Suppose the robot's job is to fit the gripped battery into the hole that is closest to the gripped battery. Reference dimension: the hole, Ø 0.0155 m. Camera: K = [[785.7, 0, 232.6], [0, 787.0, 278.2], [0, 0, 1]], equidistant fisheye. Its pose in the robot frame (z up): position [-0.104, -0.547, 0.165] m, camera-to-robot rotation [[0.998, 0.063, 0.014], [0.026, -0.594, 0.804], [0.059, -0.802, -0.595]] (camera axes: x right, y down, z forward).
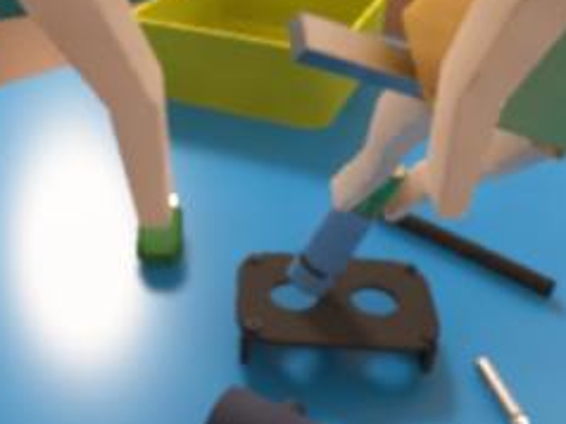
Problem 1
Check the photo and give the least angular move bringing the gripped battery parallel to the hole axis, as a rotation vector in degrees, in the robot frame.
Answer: [-3, -21, 0]
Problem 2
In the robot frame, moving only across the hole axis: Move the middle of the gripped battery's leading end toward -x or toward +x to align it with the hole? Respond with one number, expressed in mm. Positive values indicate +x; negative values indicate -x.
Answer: -4.1
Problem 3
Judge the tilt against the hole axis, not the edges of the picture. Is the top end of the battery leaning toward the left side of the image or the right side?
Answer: Right side
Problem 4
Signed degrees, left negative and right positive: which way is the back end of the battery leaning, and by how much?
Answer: +21°
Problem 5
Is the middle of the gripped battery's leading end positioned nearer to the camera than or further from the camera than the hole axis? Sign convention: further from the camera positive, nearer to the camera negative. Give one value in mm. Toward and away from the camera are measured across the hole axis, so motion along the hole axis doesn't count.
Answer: 4.3
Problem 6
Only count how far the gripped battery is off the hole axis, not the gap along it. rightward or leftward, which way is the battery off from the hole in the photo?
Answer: rightward
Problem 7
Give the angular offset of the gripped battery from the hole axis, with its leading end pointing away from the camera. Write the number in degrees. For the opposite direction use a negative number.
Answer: 1
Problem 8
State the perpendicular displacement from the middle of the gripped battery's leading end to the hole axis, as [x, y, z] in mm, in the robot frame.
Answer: [-4.1, -3.8, 0.0]
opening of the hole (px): (293, 294)
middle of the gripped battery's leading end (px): (307, 281)
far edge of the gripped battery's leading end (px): (308, 268)
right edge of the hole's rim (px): (317, 297)
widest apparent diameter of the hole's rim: 48 px
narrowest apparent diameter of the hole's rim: 29 px
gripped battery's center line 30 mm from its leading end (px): (352, 212)
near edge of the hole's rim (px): (291, 309)
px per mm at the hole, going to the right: 3.1
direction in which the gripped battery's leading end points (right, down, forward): [-0.41, 0.69, 0.60]
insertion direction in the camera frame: [-0.06, 0.80, 0.59]
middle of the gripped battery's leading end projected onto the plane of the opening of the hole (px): (306, 287)
